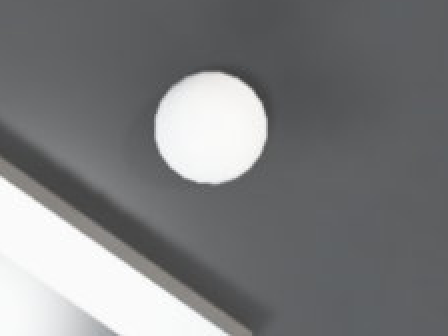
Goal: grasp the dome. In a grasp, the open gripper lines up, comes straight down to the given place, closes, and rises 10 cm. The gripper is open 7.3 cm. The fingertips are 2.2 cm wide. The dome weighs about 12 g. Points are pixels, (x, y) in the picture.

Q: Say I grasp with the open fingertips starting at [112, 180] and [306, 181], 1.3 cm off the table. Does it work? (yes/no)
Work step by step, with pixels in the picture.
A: Way in: clear.
The fingers overlap it by 0.7 cm from their tips.
They meet a corner or a slope.
That's too steep for friction to hold.
Answer: no
